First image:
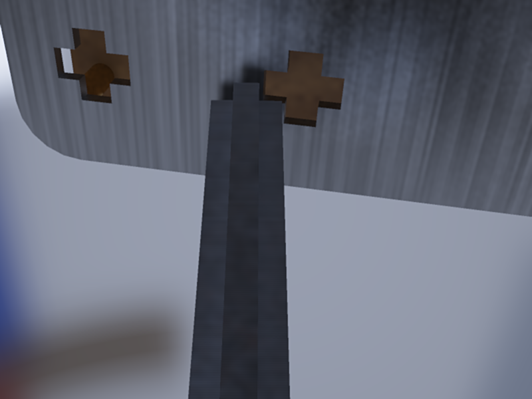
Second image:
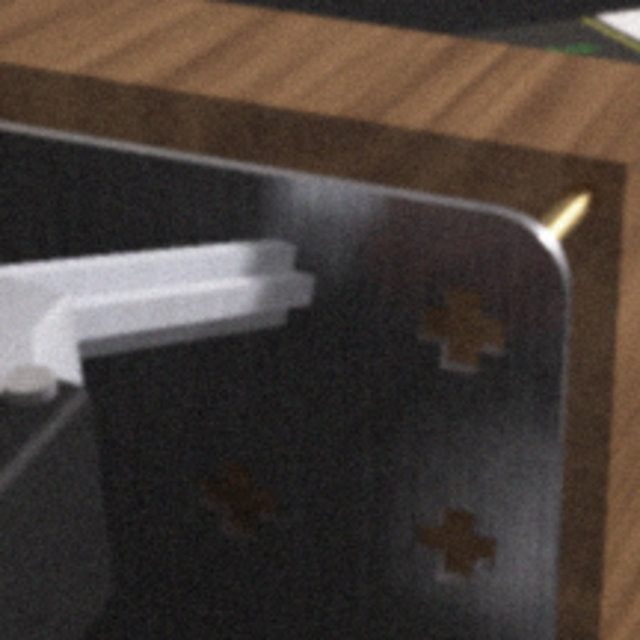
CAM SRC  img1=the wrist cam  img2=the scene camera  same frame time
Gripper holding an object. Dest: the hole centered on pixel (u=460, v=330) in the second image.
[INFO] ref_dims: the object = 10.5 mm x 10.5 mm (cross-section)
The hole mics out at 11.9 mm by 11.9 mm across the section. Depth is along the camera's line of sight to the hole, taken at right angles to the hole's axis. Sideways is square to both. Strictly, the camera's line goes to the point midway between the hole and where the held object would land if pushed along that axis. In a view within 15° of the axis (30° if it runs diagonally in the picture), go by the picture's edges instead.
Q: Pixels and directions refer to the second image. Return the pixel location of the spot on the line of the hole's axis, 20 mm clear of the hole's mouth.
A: (397, 399)
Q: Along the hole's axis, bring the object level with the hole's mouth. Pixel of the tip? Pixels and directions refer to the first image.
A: (248, 104)
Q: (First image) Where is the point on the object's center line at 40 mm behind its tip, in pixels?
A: (240, 359)
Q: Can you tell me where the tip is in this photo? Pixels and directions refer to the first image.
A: (246, 109)
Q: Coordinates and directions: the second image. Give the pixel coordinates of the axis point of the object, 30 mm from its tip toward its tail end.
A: (125, 302)
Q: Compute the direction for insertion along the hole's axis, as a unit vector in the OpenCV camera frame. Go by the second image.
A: [0.26, -0.33, 0.90]
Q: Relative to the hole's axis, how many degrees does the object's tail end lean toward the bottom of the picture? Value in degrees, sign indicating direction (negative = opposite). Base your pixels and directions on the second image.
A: -18
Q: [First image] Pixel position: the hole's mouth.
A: (92, 66)
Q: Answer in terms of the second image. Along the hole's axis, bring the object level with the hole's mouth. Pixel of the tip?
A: (286, 276)
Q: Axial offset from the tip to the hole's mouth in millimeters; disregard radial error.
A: 2.0 mm
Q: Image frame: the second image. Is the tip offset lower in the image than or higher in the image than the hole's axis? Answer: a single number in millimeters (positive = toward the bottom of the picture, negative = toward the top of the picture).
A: -20.9
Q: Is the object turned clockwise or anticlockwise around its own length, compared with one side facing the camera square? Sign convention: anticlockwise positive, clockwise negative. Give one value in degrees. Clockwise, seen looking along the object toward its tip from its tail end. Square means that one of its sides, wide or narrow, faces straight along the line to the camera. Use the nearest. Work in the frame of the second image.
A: -18
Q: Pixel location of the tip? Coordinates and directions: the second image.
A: (279, 281)
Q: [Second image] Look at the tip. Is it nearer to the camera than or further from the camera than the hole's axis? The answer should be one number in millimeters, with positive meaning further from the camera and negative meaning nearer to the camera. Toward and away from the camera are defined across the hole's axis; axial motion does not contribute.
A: +13.6
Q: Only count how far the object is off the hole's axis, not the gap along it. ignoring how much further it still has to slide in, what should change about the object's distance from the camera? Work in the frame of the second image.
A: make it closer
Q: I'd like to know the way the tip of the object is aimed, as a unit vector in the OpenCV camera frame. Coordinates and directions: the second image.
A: [0.39, -0.03, 0.92]
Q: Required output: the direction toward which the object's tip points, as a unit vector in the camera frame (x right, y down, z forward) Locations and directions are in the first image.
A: [0.00, -0.78, 0.62]
